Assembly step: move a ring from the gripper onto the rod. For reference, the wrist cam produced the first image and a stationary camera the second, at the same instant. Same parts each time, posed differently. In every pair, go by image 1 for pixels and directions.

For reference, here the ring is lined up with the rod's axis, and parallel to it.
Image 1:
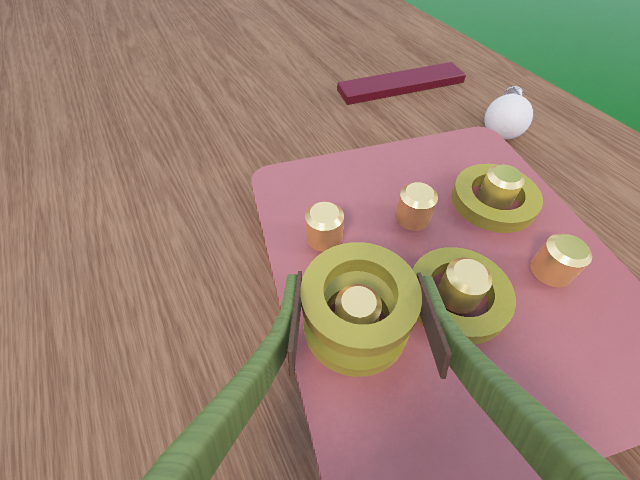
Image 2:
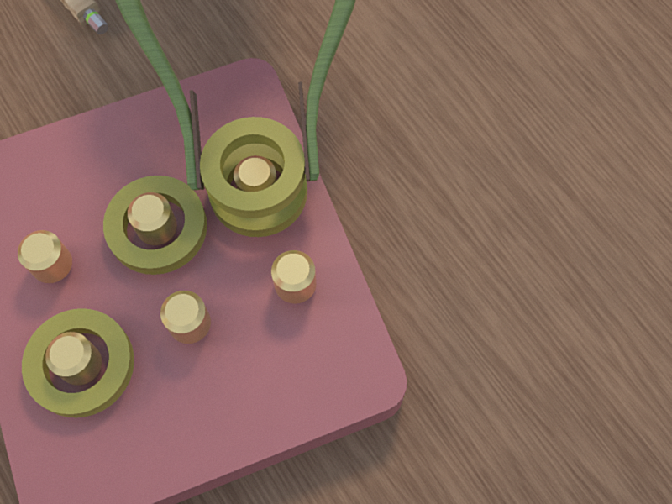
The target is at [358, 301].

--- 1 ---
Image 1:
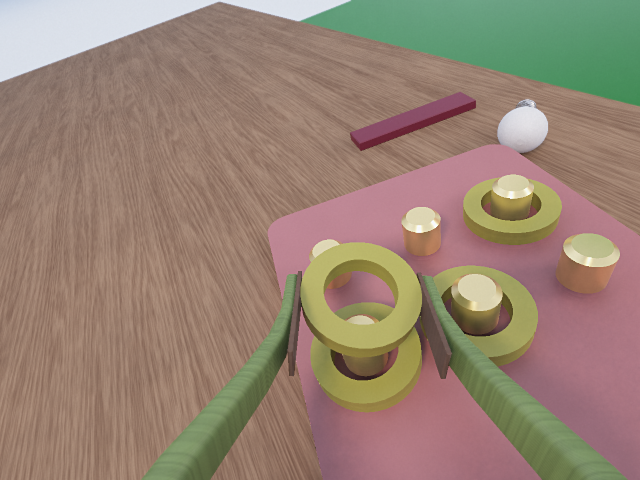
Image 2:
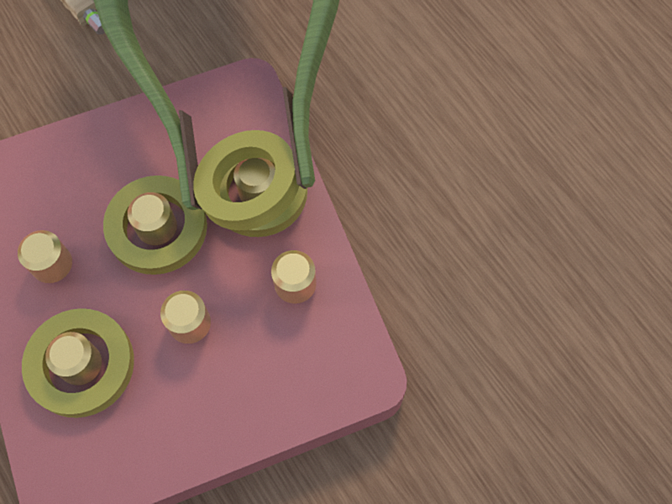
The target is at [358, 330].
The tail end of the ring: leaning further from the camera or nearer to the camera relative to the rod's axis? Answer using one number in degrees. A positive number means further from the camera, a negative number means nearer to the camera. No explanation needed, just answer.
-10.9
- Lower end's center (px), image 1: [359, 301]
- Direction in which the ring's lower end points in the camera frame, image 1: [0.01, 0.62, 0.79]

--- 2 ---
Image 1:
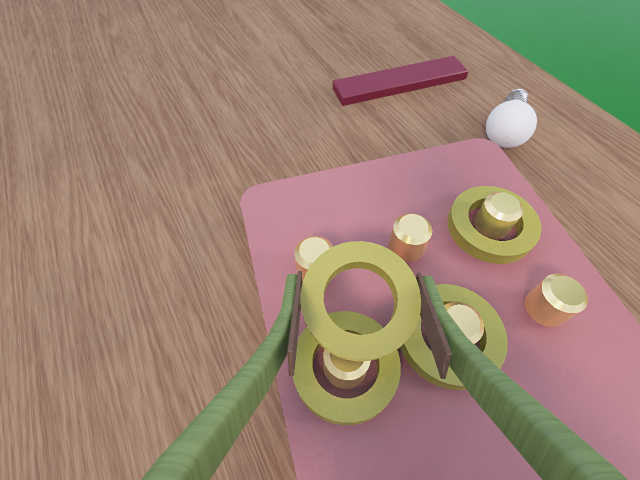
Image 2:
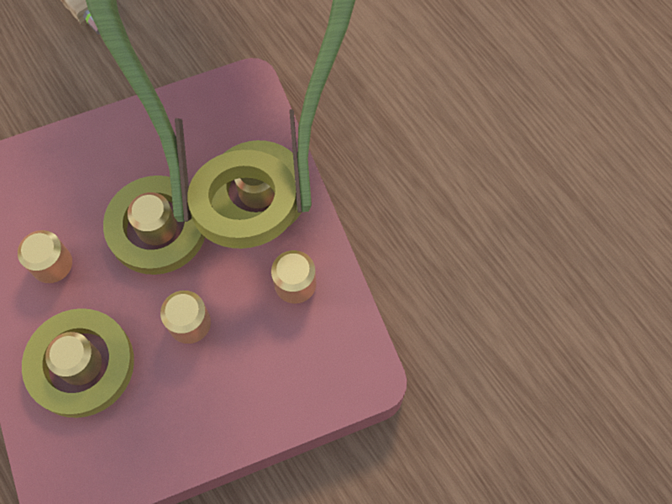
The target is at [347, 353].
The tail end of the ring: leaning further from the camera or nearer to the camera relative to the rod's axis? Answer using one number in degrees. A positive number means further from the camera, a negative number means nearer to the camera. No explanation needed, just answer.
-10.7
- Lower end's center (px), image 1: [358, 301]
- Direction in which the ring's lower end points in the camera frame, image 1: [0.01, 0.38, 0.93]

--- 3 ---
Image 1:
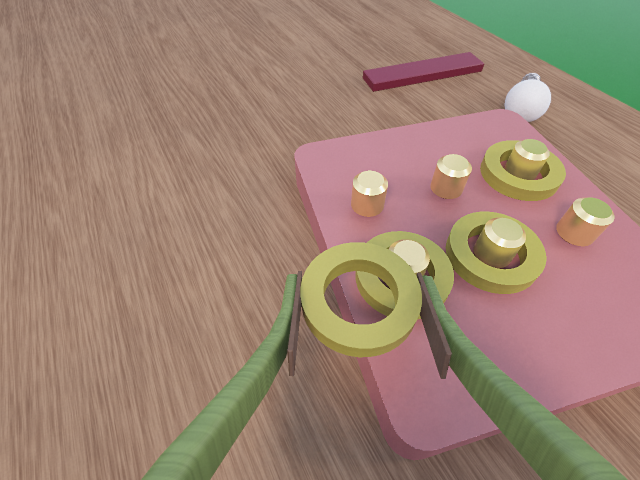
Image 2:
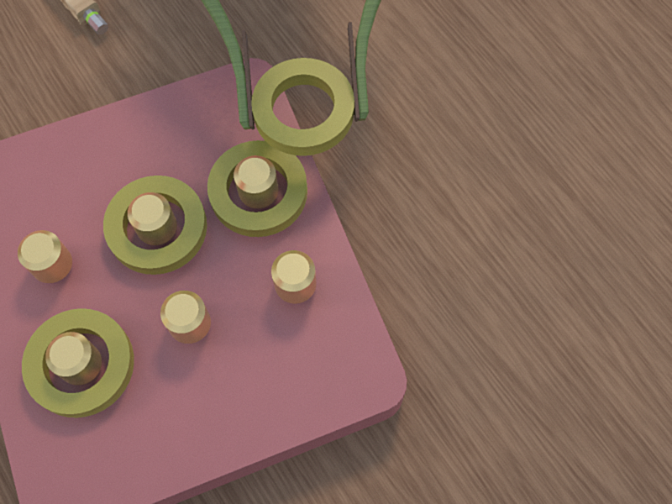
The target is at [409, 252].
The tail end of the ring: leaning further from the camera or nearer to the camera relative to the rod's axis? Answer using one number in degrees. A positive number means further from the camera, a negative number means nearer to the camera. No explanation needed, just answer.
0.0
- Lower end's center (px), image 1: [359, 301]
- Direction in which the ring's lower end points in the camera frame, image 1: [0.01, 0.62, 0.79]
